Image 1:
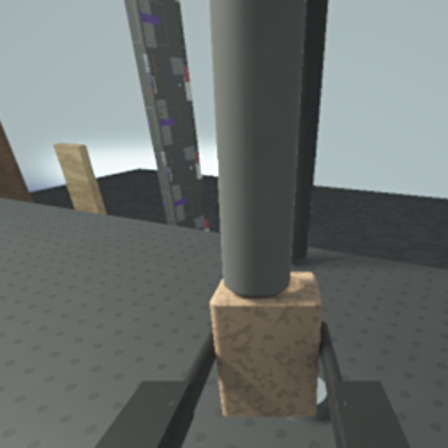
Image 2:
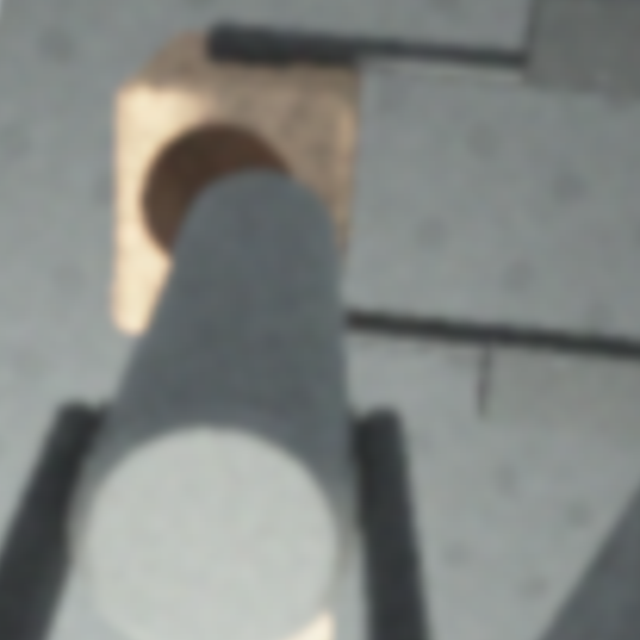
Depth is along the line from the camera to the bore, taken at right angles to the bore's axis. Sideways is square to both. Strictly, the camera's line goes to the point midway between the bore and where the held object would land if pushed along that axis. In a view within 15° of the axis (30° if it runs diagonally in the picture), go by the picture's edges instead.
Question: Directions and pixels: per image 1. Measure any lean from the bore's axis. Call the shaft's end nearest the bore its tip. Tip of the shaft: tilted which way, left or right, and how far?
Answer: 3° to the left
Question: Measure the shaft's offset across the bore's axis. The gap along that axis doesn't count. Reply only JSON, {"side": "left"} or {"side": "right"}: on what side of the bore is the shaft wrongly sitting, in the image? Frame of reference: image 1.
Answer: {"side": "left"}
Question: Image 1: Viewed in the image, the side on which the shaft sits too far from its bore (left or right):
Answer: Left
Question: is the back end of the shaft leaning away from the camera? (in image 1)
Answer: no
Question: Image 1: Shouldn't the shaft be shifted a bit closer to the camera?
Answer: No
